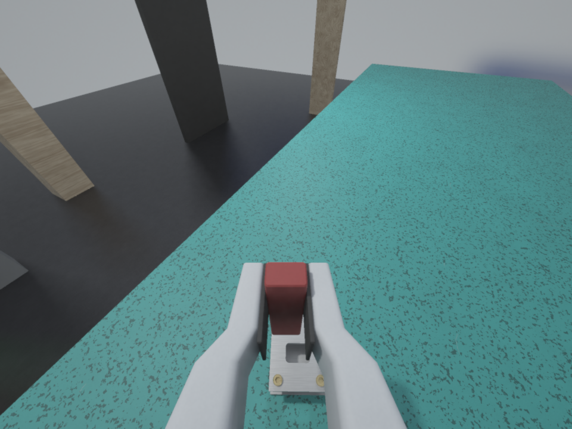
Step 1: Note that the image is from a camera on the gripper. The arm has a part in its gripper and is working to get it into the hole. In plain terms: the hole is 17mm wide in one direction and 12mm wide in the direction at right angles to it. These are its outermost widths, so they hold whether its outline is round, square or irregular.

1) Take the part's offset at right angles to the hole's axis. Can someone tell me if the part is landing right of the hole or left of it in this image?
It's landing left of it.
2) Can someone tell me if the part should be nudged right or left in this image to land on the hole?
It should be nudged right.
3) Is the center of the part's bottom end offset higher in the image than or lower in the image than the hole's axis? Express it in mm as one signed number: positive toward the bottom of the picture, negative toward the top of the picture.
-0.9
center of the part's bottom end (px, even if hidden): (286,325)
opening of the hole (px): (297,352)
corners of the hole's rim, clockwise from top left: (285,342), (309,343), (310,363), (285,362)
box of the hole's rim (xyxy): [285, 342, 310, 363]
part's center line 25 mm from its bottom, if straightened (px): (285,305)
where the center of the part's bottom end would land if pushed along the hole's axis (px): (286,351)
